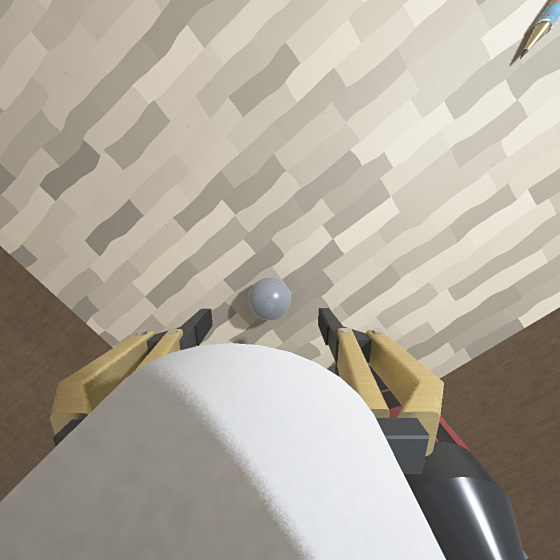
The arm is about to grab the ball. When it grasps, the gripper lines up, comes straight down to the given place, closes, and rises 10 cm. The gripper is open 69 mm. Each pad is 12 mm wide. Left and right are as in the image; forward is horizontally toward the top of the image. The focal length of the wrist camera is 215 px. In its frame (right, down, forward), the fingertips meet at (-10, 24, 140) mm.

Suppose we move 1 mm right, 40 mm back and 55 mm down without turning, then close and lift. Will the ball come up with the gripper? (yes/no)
no

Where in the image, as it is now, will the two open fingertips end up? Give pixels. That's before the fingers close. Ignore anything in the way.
(234, 331) and (307, 331)

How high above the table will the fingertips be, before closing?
23 mm

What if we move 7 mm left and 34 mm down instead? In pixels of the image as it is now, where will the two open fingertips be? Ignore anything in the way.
(215, 299) and (301, 299)

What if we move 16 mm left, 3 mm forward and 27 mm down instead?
(201, 299) and (290, 298)

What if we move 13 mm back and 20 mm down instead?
(221, 322) and (312, 321)

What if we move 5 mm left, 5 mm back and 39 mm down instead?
(221, 303) and (304, 303)
